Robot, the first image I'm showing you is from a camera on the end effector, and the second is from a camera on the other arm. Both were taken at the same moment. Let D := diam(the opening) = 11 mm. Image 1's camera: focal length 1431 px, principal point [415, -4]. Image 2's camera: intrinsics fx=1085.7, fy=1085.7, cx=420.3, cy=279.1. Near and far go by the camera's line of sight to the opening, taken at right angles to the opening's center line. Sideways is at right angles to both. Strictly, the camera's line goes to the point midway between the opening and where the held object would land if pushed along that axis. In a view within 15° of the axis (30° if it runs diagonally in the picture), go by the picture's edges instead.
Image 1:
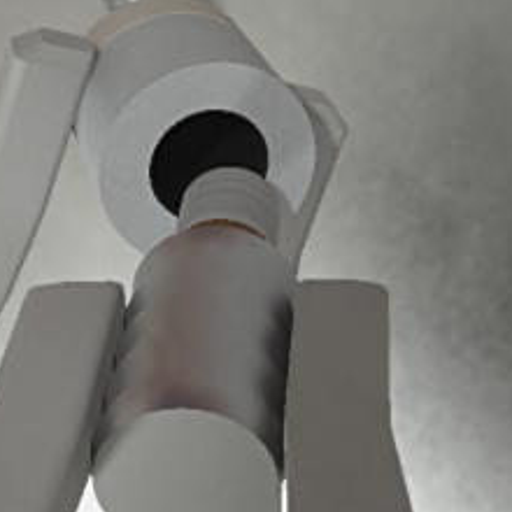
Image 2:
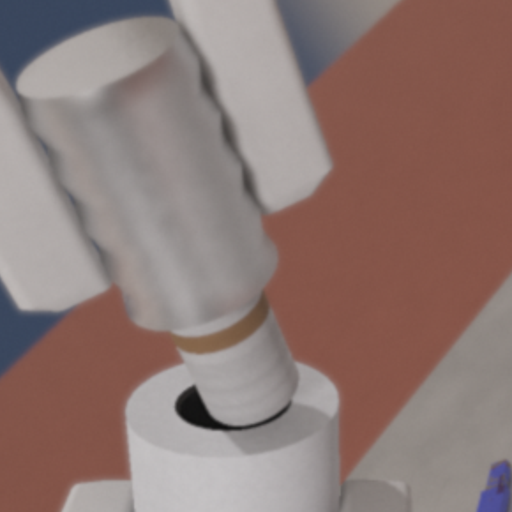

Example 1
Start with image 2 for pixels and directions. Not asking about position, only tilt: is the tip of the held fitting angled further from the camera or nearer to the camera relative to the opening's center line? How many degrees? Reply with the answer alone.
11° further

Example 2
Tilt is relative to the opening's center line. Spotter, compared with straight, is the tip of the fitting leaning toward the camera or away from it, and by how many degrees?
Away from the camera, 11°

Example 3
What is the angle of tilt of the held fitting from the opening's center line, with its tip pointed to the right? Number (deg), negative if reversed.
18

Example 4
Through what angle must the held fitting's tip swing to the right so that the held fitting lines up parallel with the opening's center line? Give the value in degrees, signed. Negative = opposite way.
-18

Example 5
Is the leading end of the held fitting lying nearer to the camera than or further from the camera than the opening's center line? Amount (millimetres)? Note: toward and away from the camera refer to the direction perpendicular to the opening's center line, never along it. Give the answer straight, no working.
3.1 mm nearer

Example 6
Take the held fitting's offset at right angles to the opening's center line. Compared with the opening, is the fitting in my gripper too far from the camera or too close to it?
It's too close to the camera.
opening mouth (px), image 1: [209, 166]
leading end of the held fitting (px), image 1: [231, 207]
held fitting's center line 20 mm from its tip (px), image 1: [210, 335]
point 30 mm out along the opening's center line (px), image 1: [298, 314]
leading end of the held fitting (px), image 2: [254, 392]
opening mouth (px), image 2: [233, 401]
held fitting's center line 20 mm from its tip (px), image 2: [179, 230]
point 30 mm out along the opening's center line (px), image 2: [218, 116]
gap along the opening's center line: 2.6 mm
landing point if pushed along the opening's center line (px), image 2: [255, 415]
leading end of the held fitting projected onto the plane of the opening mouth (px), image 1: [225, 196]
